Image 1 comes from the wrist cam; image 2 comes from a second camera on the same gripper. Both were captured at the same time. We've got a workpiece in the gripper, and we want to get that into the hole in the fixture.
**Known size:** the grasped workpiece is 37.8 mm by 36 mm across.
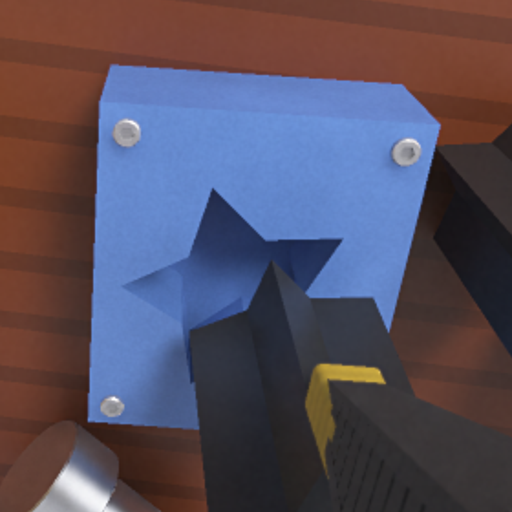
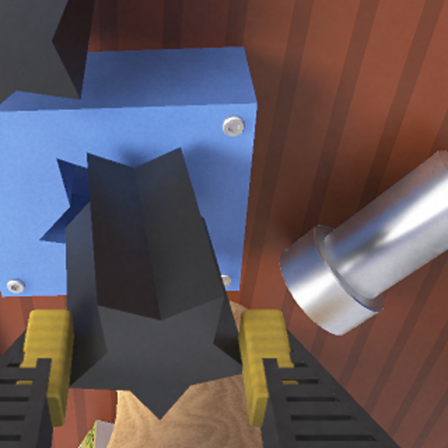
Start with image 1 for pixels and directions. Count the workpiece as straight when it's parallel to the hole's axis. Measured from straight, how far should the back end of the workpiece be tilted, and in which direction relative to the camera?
7°, toward the camera
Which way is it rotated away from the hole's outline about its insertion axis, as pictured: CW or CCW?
CW
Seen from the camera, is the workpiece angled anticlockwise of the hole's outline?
No
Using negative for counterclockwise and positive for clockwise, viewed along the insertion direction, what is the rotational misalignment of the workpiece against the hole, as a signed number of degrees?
+2°
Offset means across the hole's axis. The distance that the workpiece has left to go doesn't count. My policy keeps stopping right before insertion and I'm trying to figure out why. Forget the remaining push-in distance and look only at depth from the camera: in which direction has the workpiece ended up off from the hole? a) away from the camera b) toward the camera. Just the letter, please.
a
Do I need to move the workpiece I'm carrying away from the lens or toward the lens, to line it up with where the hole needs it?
I need to move it toward the lens.
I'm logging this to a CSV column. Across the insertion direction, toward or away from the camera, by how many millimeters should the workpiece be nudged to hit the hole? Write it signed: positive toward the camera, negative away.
8.2
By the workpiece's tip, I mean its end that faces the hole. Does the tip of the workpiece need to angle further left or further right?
Further right
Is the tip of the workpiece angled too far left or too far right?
Too far left
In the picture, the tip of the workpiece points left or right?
left
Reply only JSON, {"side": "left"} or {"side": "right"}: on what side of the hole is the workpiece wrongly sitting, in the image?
{"side": "right"}
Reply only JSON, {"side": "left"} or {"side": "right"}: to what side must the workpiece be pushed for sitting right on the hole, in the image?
{"side": "left"}
